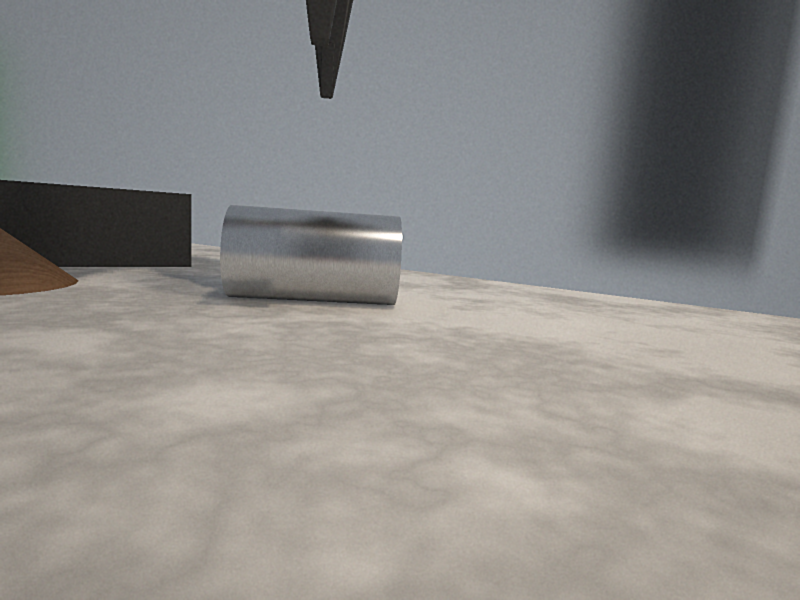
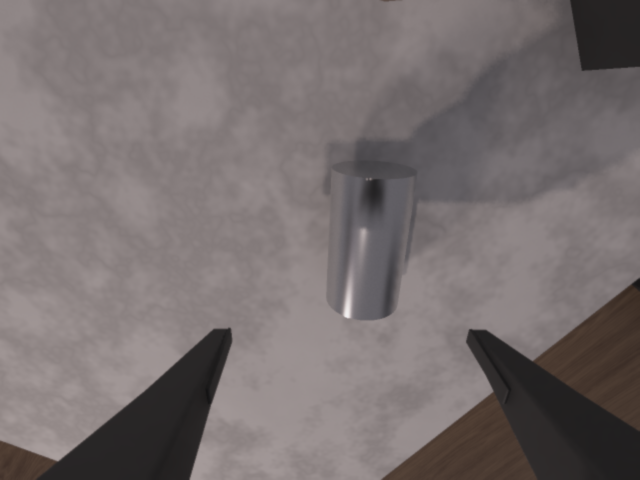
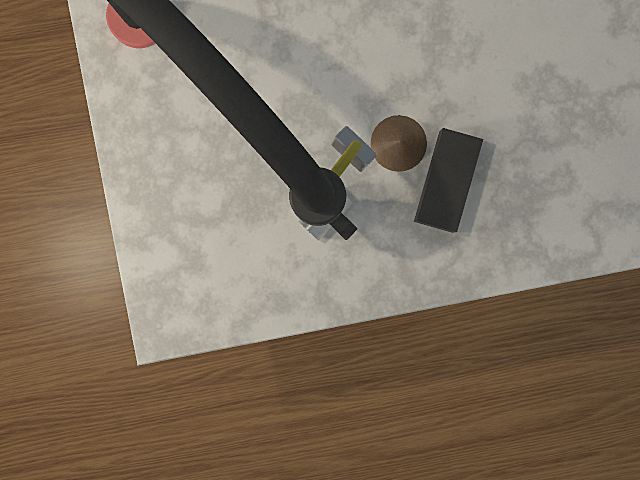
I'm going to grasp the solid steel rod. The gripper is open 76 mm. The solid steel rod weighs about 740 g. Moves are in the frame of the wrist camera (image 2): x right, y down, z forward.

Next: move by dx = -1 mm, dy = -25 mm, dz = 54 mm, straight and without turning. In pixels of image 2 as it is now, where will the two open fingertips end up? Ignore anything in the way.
(260, 251) and (416, 252)

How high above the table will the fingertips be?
34 mm

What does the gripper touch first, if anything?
Nothing

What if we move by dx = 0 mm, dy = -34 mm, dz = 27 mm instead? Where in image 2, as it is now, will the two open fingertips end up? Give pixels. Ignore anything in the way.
(249, 231) and (437, 232)

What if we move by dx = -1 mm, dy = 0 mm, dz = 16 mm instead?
(240, 322) and (445, 323)

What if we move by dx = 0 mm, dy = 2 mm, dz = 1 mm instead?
(232, 338) and (465, 339)

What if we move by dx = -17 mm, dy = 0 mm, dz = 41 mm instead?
(218, 308) and (389, 308)

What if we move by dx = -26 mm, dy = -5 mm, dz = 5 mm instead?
(159, 313) and (384, 314)

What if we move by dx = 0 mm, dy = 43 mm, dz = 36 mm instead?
(254, 411) and (430, 411)
